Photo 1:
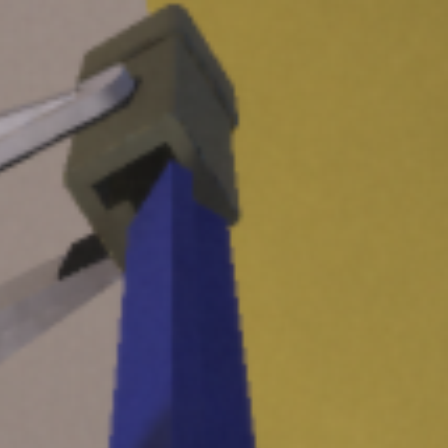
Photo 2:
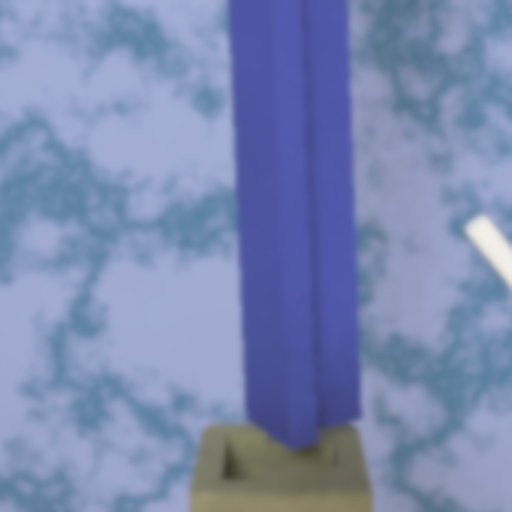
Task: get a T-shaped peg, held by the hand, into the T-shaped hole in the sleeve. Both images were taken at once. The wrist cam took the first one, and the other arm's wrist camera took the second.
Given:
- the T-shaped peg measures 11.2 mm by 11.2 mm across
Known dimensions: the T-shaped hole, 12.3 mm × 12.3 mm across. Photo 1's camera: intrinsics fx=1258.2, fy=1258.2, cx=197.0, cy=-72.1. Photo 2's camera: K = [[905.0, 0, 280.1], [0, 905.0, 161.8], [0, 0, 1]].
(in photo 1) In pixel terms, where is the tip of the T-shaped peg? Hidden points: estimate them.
[184, 213]
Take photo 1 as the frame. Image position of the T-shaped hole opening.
[151, 199]
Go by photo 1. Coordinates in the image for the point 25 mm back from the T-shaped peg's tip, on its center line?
[187, 289]
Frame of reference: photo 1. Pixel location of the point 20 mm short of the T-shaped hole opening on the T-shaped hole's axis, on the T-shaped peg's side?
[147, 263]
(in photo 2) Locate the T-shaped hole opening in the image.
[280, 454]
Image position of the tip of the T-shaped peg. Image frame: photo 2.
[310, 423]
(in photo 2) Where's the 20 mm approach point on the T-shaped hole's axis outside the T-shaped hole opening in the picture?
[280, 276]
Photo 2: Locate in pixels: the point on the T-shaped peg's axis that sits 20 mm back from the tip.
[303, 249]
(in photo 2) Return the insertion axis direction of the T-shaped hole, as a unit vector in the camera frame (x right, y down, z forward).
[0.00, 1.00, 0.10]
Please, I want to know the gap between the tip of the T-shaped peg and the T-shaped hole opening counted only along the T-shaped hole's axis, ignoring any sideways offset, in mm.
2.3
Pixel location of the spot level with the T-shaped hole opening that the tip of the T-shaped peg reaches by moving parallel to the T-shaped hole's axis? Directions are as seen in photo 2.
[310, 442]
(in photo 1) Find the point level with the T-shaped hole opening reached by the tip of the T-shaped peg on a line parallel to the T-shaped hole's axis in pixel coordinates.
[184, 207]
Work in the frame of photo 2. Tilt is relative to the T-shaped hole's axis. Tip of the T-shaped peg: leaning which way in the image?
Right
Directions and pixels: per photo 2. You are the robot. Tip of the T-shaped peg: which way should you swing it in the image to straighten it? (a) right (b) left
b
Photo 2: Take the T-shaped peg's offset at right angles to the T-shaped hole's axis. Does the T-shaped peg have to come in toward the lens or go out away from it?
in
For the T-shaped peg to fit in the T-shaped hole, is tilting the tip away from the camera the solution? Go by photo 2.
Yes
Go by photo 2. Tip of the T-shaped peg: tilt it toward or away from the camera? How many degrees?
Away, 2°
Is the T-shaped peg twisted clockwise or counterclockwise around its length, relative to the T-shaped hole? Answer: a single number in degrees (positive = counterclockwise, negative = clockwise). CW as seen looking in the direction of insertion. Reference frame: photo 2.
27
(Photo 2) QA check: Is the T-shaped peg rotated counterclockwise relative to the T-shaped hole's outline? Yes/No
Yes
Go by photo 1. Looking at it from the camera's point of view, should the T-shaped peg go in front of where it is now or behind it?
front
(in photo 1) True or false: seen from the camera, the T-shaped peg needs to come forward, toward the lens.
True
